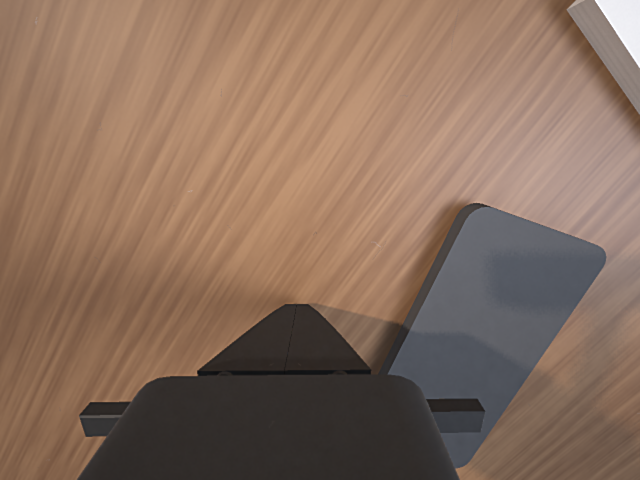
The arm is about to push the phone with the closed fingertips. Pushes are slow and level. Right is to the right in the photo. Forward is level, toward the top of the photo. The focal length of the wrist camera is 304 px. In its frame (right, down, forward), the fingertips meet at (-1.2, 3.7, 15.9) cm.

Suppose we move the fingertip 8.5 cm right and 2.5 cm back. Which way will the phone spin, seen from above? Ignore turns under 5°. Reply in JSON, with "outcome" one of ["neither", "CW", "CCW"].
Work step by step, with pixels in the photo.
The push goes from (296, 310) to (451, 348).
In the photo, it goes mostly right.
The center of mass is at (464, 353).
The push's line passes through the center of mass.
Pushing right, through the center of mass, slides it with almost no turn.
Answer: {"outcome": "neither"}
